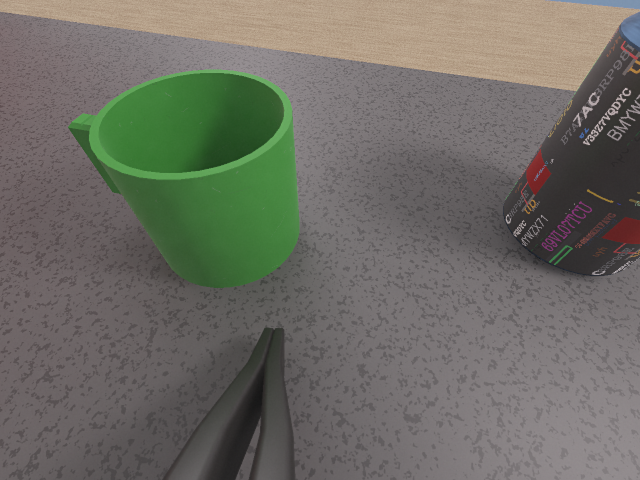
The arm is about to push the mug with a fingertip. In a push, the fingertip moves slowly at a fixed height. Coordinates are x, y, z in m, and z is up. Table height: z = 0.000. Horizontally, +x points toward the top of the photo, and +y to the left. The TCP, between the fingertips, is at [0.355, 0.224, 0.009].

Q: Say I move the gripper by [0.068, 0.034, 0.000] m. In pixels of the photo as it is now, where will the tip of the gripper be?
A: [225, 232]

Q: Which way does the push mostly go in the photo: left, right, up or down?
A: up

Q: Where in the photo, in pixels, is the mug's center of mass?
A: [210, 189]

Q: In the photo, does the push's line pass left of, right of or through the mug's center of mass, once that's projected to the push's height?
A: Through it

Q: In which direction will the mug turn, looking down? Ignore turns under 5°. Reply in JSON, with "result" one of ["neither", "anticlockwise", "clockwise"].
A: {"result": "neither"}

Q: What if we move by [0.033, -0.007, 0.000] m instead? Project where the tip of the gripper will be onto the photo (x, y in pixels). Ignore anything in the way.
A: [292, 285]
